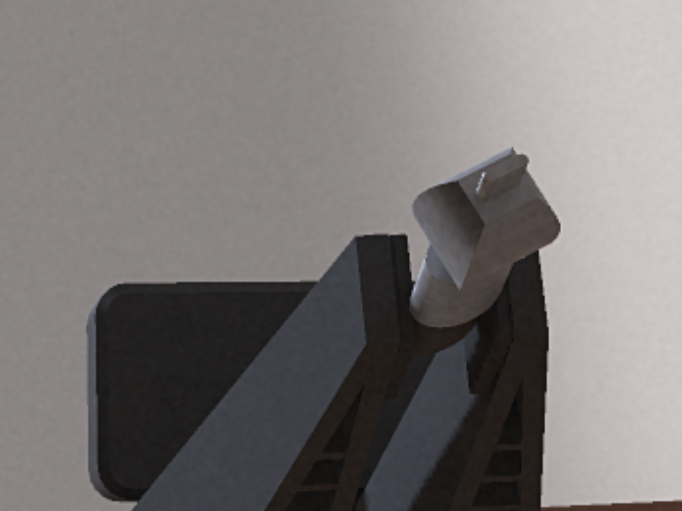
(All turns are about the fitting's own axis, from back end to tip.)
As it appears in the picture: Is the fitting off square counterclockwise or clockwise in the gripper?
counterclockwise

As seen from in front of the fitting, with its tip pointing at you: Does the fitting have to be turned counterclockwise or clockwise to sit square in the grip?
clockwise

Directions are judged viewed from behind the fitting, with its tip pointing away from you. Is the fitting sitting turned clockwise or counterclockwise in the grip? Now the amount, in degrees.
clockwise, 25 deg
